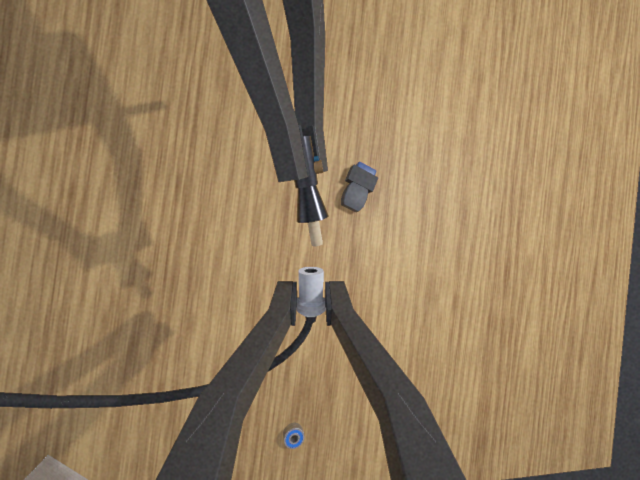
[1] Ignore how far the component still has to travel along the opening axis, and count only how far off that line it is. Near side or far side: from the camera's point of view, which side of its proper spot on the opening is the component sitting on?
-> Far side
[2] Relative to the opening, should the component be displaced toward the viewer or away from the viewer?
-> Toward the viewer
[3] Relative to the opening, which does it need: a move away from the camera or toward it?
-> toward
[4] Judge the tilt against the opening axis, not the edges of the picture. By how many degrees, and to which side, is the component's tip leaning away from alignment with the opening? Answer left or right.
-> 10 degrees, right
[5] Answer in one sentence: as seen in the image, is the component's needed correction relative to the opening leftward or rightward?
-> Its needed correction is leftward.
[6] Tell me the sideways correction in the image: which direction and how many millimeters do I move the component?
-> Left, 3.3 mm
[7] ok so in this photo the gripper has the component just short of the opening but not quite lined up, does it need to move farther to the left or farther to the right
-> farther to the left
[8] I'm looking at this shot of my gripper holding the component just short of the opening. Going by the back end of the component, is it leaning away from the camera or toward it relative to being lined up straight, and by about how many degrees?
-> Toward the camera, 4°
